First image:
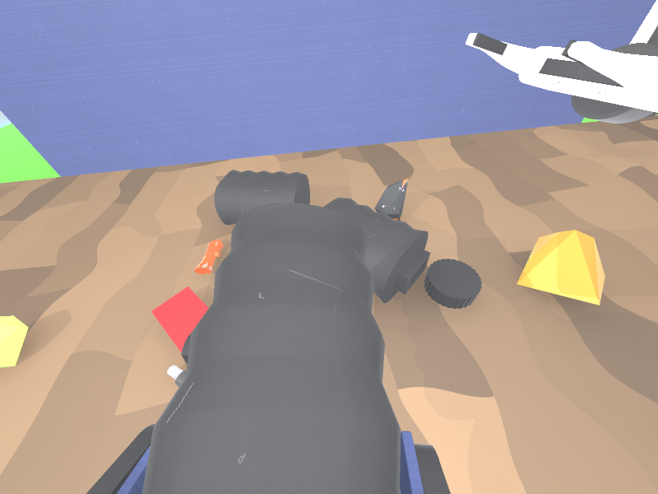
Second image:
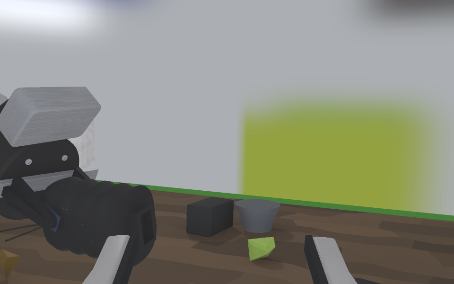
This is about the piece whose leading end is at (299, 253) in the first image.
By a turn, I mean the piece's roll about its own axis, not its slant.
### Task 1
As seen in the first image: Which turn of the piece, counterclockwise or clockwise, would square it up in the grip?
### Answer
Counterclockwise
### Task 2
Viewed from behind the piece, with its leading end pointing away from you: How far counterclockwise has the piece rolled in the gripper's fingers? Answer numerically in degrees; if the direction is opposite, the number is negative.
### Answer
-13
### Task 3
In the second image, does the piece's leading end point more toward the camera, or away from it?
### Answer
Toward
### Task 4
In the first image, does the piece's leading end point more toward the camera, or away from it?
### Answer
Away
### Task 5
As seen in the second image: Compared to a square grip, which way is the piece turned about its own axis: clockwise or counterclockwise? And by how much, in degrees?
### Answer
13° counterclockwise
